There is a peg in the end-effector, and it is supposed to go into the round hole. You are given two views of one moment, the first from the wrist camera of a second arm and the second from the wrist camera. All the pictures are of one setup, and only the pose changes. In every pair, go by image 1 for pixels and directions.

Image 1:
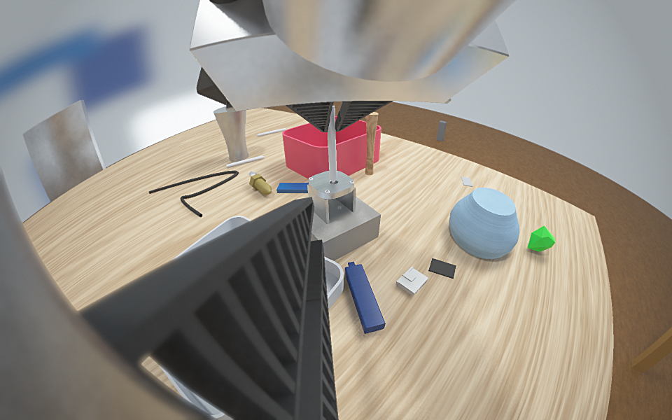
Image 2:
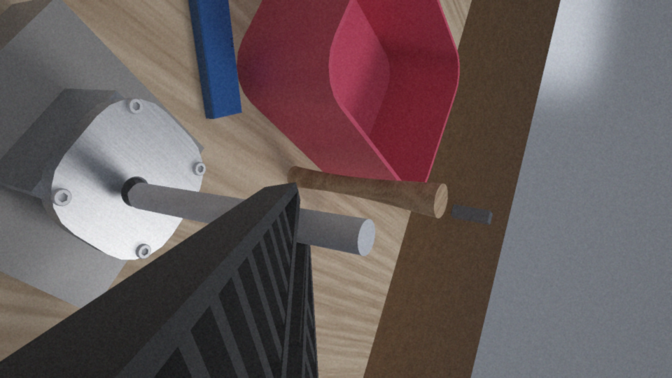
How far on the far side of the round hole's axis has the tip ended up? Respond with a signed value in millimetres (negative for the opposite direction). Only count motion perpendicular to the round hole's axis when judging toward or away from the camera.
-2.1

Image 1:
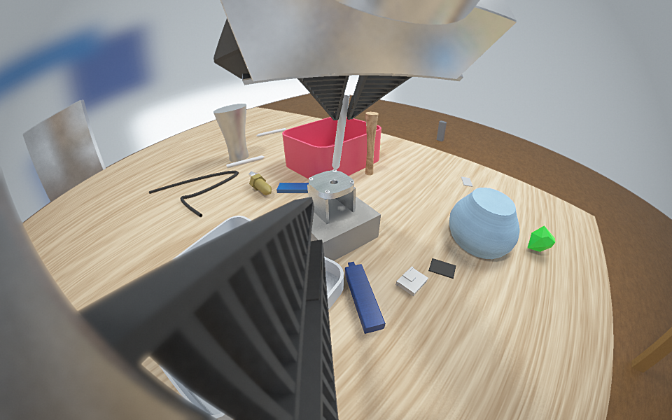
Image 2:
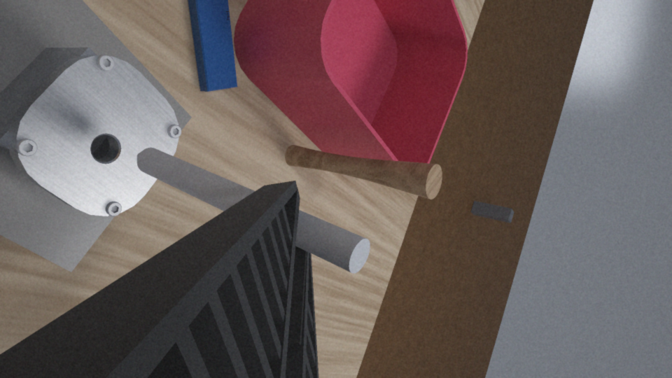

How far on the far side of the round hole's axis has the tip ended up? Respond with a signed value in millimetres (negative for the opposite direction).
3.3

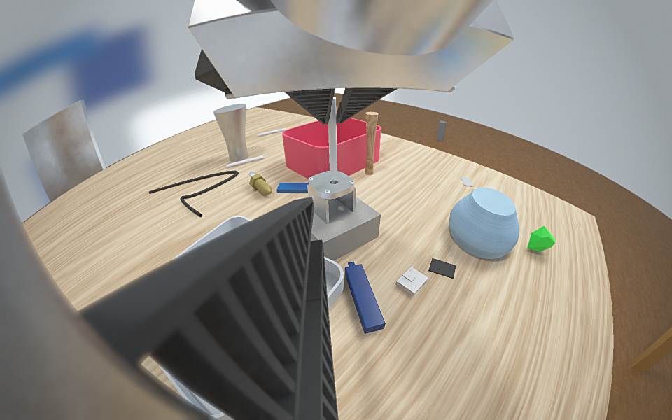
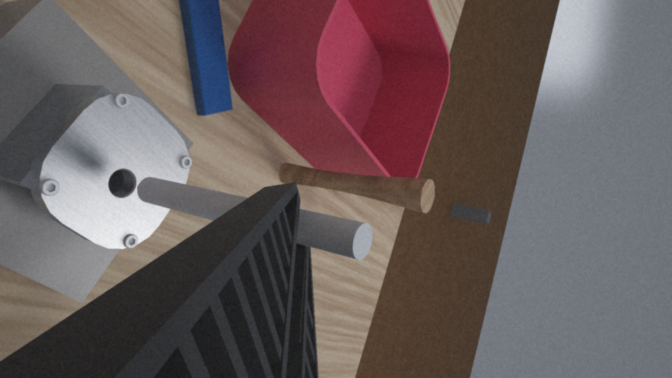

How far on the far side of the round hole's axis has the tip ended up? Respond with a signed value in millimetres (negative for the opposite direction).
0.0
